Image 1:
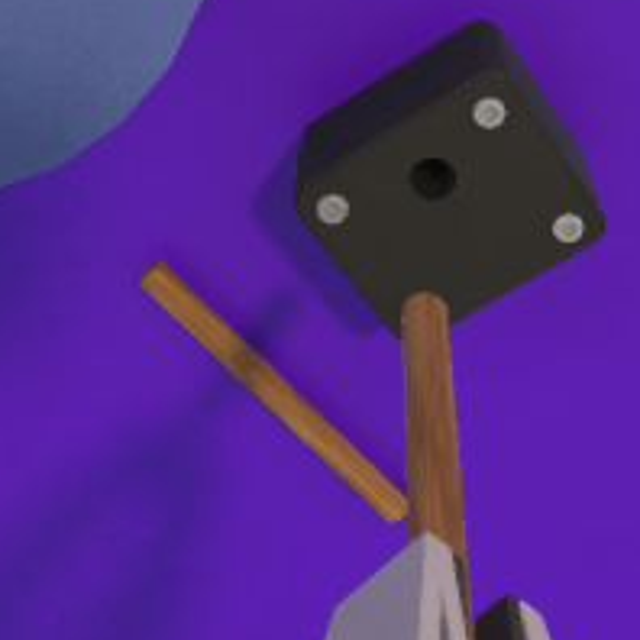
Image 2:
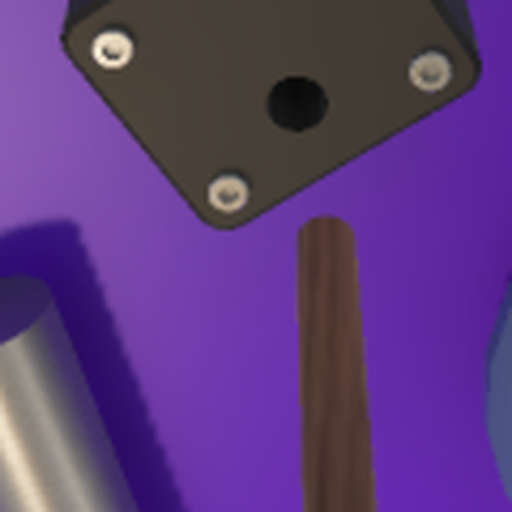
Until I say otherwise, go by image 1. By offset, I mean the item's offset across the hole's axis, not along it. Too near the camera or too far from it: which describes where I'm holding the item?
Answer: Too far from it.

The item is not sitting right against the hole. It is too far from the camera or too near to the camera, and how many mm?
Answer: Too far from the camera, by 2.3 mm.

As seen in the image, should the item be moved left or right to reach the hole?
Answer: Right

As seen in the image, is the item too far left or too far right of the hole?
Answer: Too far left

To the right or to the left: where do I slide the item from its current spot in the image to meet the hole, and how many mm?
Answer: To the right, 2.5 mm
